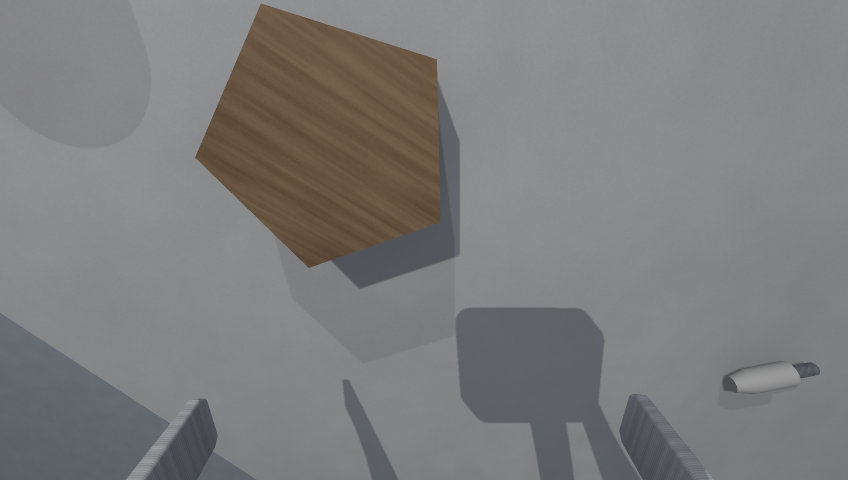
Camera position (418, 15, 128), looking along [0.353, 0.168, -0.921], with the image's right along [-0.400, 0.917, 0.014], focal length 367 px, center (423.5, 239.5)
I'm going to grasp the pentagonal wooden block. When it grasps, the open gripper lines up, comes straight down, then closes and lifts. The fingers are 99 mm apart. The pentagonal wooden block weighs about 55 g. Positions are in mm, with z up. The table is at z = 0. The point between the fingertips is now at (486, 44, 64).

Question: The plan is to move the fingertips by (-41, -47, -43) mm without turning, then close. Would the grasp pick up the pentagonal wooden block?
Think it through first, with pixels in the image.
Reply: Open fingertips: (149, 148) and (496, 147)
Their height above the table: 21 mm
Way in: clear.
The fingers overlap it by 10 mm from their tips.
Width at the pads: 63 mm
Once gripped, the pads press on it head-on.
Weight: about 55 g
Center of mass: (341, 143), 4 mm horizontally from the middle of where it's gripped
The pads can hold that.
Answer: Yes.

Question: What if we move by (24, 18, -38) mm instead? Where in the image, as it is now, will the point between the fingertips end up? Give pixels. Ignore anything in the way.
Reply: (438, 389)

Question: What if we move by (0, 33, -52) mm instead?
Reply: (498, 328)

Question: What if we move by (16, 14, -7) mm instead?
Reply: (441, 447)
